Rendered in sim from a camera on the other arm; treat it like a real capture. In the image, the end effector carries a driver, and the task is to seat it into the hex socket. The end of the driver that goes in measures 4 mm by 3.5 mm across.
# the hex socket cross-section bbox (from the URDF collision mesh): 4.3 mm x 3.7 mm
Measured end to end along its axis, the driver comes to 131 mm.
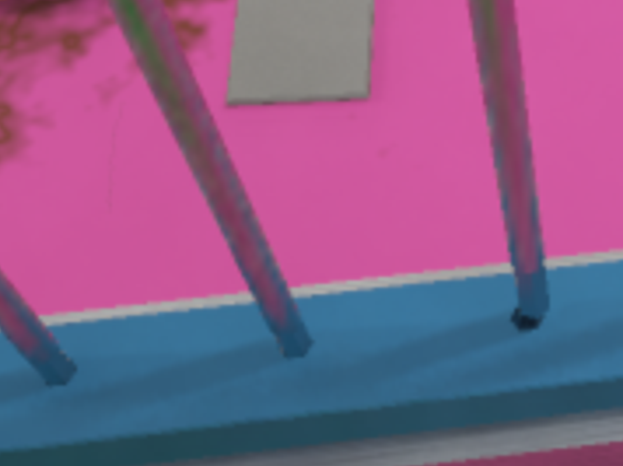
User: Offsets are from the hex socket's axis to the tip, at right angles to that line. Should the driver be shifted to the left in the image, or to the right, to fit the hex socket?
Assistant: It should be shifted to the left.

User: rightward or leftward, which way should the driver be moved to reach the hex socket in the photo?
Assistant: leftward

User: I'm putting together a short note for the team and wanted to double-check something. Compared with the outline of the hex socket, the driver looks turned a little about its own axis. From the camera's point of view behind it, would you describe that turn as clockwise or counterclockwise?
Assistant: Clockwise

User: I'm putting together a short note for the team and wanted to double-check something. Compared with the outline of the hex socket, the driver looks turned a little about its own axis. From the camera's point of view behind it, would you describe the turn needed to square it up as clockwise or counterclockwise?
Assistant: Counterclockwise
